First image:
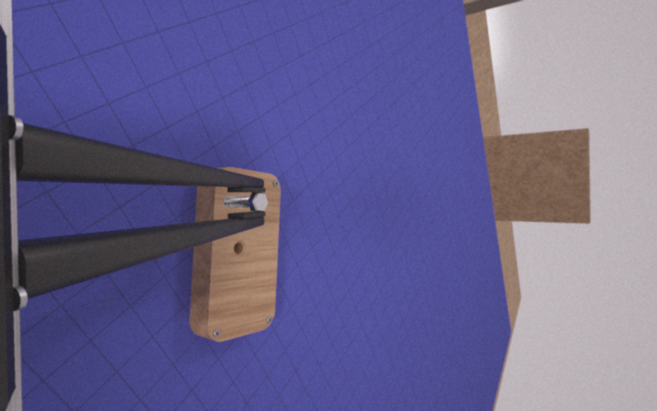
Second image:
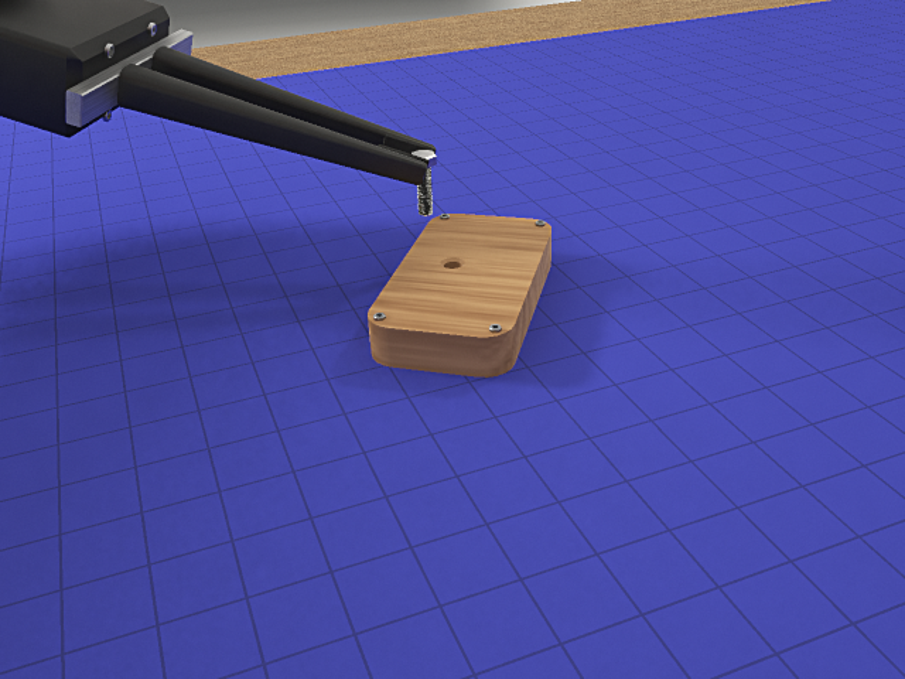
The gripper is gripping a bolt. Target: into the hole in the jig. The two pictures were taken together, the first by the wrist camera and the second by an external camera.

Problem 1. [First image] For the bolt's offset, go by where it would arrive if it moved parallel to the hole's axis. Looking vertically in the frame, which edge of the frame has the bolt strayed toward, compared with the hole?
The top edge
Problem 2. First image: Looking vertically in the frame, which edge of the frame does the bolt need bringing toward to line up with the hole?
The bottom edge
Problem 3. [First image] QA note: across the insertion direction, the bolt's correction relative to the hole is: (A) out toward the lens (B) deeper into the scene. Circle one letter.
B
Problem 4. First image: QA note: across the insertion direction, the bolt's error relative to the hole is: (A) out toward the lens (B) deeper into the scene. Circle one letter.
A
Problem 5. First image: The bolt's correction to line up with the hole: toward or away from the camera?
Away
